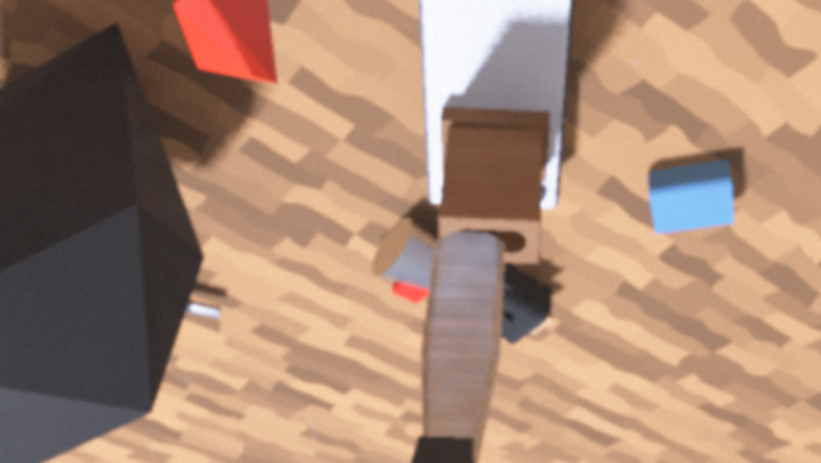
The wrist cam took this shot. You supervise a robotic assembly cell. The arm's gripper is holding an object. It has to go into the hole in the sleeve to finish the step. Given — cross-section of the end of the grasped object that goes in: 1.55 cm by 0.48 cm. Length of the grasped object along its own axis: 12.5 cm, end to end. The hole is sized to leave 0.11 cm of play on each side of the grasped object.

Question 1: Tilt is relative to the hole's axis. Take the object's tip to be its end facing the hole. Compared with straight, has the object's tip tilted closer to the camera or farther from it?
Farther from the camera.
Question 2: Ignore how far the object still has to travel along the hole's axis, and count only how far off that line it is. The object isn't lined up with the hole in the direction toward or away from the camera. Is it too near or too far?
Too near
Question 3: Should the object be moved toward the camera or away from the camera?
away from the camera
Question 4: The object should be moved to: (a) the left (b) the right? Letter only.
b
